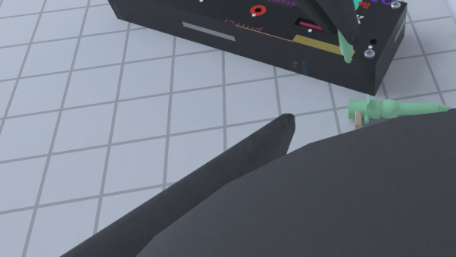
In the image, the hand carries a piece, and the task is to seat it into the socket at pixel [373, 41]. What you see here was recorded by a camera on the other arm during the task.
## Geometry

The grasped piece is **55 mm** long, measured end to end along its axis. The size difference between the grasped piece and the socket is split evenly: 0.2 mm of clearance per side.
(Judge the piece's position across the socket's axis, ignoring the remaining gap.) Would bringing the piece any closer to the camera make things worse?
Yes
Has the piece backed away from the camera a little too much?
No
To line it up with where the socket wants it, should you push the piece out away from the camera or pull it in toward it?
Push out
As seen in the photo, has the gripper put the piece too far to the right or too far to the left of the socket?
It has put it too far to the left.
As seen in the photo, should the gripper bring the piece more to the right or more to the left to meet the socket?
It should bring it more to the right.
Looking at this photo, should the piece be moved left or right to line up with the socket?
It should be moved right.
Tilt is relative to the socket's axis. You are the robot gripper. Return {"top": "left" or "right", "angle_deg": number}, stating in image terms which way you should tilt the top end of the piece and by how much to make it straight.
{"top": "right", "angle_deg": 5}
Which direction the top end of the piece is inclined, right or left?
It is inclined to the left.
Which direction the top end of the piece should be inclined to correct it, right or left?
It should be inclined to the right.
